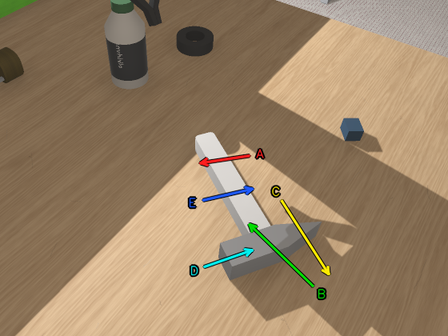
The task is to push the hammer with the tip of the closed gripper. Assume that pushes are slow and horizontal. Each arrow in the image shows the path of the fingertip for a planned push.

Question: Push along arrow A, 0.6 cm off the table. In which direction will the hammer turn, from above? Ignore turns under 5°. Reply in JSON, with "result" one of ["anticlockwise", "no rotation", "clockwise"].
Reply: {"result": "anticlockwise"}
